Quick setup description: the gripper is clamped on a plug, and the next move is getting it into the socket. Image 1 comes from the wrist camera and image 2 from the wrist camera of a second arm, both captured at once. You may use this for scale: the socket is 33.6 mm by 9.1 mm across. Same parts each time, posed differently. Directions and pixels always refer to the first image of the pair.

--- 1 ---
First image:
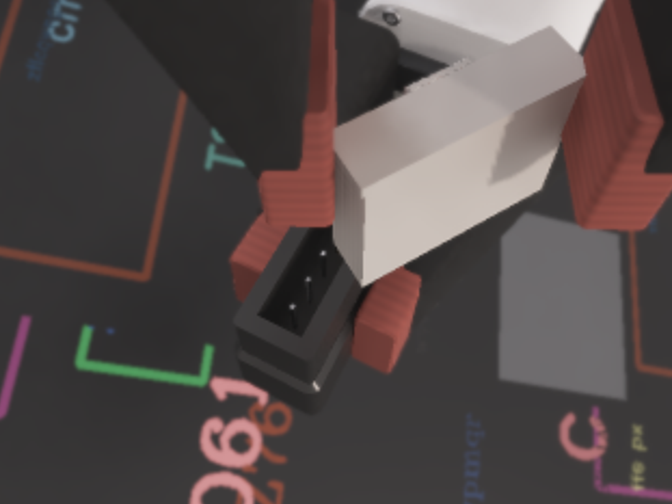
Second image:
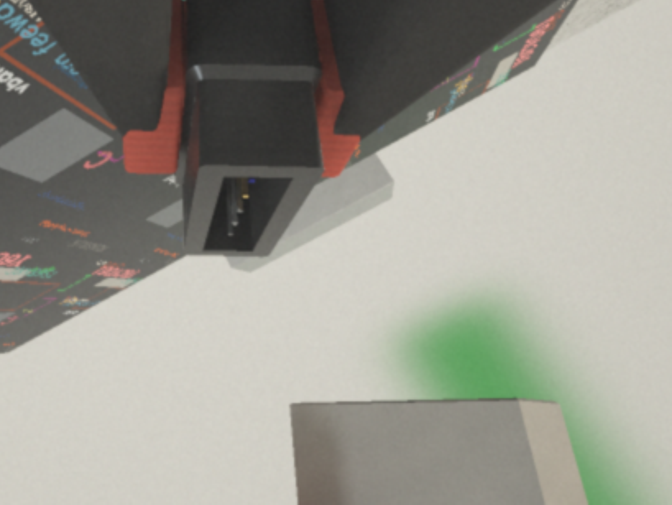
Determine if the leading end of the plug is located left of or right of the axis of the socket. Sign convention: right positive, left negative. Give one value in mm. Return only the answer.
19
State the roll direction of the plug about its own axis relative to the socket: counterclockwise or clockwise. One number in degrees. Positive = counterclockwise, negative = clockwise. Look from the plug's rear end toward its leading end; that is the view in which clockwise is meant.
-33.1
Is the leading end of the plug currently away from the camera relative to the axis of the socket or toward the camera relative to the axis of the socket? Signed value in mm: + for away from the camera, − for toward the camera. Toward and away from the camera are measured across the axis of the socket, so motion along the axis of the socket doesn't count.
-5
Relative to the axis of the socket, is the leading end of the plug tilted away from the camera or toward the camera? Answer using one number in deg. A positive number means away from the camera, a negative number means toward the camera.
0.8
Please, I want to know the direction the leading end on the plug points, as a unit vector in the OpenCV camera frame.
[0.01, 0.55, 0.83]
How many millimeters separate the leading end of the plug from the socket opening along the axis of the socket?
25 mm

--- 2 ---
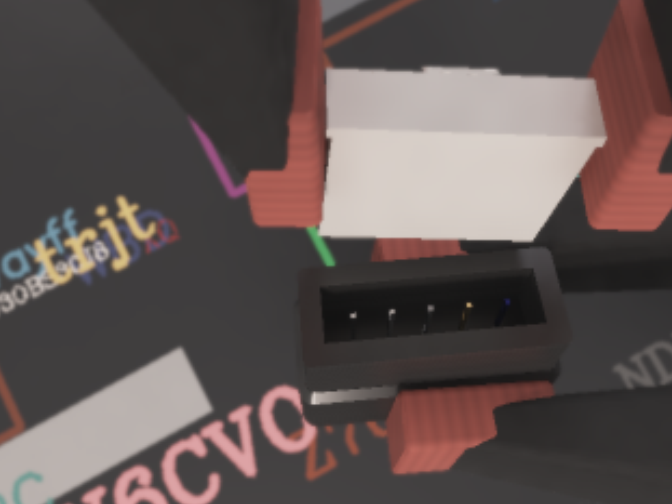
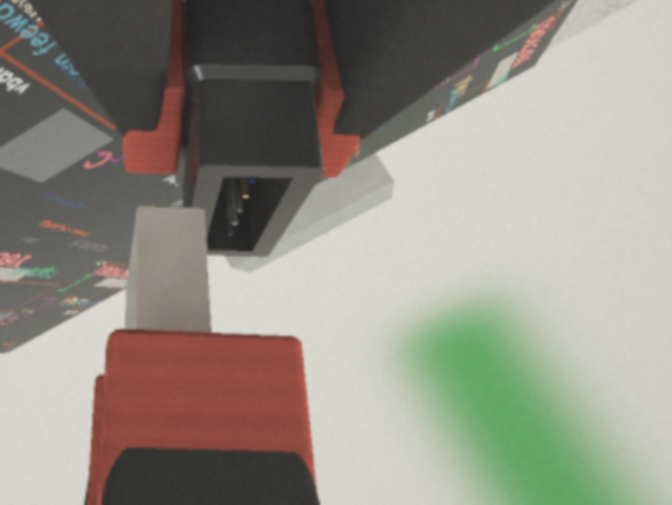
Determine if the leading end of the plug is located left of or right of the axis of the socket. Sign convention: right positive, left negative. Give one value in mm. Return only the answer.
-4
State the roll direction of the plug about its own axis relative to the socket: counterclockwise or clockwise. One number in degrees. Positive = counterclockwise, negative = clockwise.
-4.4
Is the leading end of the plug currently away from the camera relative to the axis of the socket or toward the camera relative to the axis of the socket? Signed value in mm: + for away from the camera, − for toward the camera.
12
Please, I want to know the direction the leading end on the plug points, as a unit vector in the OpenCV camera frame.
[-0.08, 0.54, 0.84]
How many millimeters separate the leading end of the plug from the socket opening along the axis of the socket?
6 mm

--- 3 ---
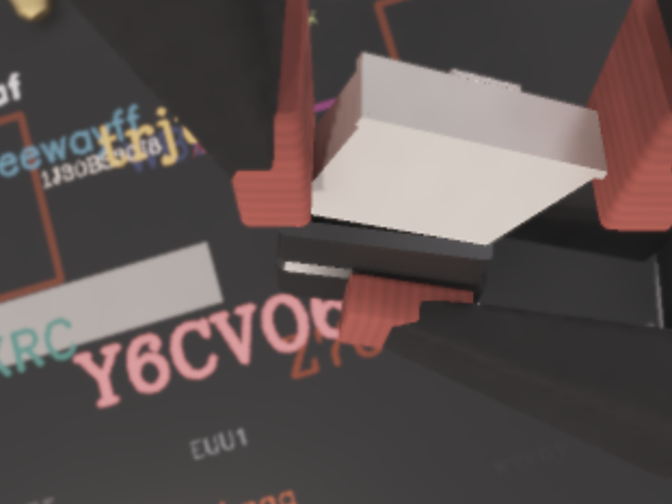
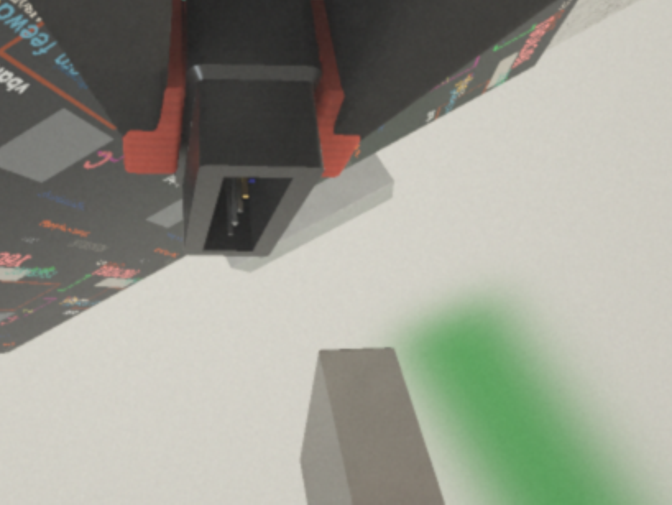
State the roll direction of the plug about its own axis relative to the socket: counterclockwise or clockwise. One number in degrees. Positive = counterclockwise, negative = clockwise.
6.2
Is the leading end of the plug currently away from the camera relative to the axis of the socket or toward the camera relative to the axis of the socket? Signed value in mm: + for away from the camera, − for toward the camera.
-12
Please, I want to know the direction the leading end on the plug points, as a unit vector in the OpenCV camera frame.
[-0.36, 0.43, 0.83]
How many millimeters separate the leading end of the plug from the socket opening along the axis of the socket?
26 mm

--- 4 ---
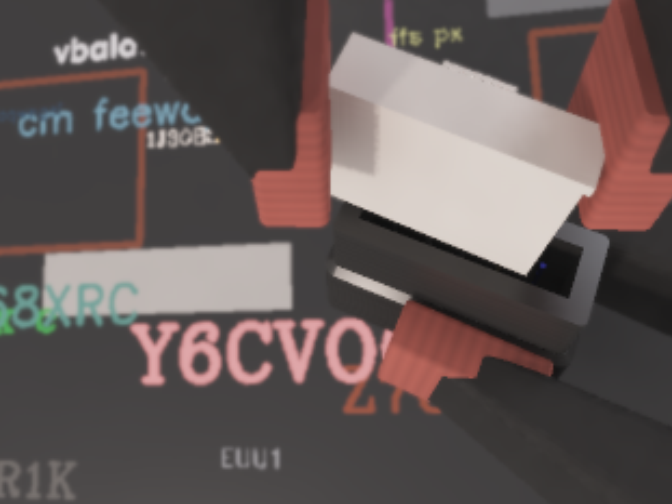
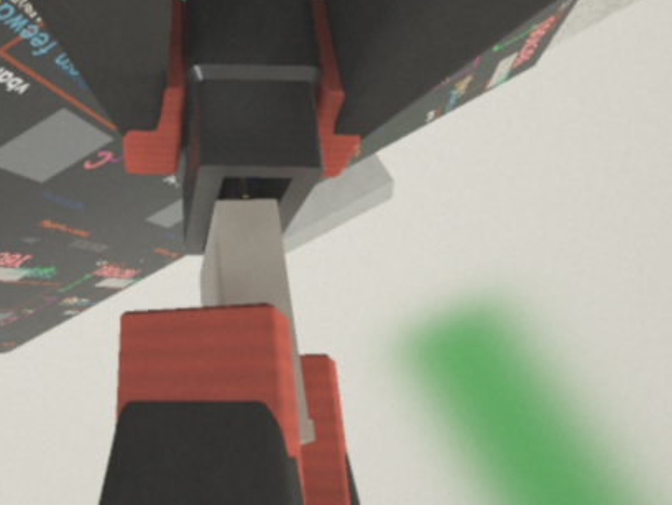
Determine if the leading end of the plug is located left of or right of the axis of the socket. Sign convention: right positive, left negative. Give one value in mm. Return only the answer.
-6
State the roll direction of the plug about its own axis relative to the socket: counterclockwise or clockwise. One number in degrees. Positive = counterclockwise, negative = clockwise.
0.1
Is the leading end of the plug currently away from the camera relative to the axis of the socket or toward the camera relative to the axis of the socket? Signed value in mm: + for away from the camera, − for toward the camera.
1
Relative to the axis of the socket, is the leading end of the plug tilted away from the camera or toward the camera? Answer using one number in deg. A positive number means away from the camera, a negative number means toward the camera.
2.2
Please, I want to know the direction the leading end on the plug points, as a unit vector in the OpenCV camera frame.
[-0.04, 0.50, 0.86]
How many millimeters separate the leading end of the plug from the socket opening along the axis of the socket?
1 mm
